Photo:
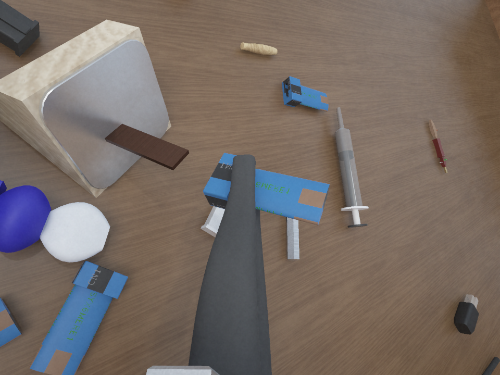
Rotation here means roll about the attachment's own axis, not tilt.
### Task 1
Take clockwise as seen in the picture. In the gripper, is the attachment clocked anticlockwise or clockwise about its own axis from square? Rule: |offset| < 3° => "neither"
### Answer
anticlockwise
